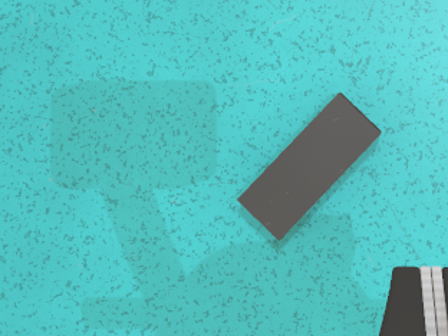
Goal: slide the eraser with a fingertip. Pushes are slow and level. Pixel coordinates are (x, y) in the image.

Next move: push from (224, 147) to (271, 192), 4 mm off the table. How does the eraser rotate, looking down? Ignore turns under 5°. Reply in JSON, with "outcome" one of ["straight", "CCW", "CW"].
{"outcome": "CCW"}
